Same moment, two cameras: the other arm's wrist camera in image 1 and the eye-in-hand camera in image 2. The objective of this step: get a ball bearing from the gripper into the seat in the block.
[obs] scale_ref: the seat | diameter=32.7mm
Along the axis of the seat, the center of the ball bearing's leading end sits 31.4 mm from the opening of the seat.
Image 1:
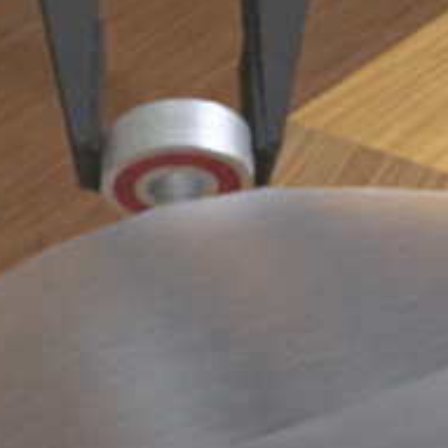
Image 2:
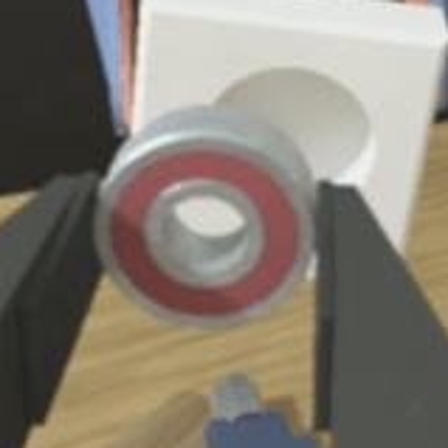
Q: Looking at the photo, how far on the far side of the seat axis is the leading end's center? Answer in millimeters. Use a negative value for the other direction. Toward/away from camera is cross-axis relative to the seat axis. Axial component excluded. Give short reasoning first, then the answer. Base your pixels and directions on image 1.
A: Image 1: leading end at [176, 189], seat at [125, 337]
Image 2: leading end at [212, 200], seat at [287, 146]
Let g be the gap along the axis, d the offset away from image 1's camera, and s the offset to the right in image 1
s ≈ 11.4 mm
In image 1 it looks 31.7 mm out along the axis: 0.91 g - 0.42 d + 0.02 s = 31.7
In image 2 it looks 8.7 mm out along the axis: 0.48 g + 0.88 d - 0.02 s = 8.7
Solving: g = 31.4 mm, d = -7.0 mm
=> -7.0
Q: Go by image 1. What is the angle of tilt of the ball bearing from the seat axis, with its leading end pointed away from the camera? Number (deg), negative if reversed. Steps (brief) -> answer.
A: Leading end at [176, 189]
10 mm back along its center line: [175, 149]
If it were straight, that would be at [174, 151]
The difference has a component of 2.2 px towards the camera
At about 2.92 px/mm, that's 2.2 / 2.92 = 0.8 mm
Its back end leans asin(0.8 / 10) = 5° that way, so its leading end points away from the camera
=> 5
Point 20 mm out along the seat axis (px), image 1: [125, 254]
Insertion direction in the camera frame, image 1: [-0.01, 0.90, -0.43]
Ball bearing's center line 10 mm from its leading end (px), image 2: [205, 232]
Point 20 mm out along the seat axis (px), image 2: [285, 203]
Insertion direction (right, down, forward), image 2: [-0.03, -0.41, 0.91]
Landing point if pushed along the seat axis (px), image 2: [227, 109]
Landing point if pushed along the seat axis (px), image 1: [182, 321]
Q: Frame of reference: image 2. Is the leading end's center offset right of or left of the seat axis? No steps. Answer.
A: Left
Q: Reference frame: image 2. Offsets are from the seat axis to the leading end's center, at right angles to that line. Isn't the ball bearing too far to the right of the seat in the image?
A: No
